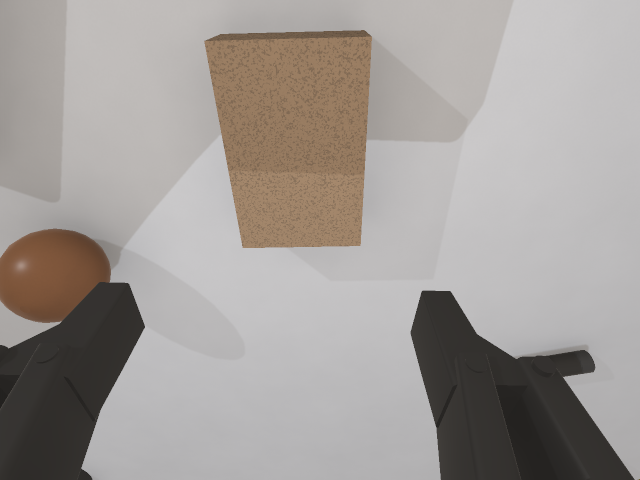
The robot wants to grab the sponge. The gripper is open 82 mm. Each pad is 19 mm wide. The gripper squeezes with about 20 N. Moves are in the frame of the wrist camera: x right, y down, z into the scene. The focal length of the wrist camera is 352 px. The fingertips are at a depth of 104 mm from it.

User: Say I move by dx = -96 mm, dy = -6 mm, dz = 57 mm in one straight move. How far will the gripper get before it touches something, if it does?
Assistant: All the way

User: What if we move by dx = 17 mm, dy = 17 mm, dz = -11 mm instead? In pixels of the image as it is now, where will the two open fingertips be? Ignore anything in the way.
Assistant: [181, 379] and [491, 386]

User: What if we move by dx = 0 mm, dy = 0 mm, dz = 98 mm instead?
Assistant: [226, 274] and [369, 277]

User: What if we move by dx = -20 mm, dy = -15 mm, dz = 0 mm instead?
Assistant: [68, 255] and [347, 263]

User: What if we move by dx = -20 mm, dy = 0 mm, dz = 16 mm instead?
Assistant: [102, 297] and [345, 303]

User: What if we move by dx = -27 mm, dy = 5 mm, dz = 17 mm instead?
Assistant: [83, 311] and [323, 317]

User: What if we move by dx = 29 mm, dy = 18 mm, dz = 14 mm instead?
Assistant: [246, 351] and [490, 357]

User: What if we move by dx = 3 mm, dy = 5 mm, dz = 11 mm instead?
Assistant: [165, 316] and [416, 322]
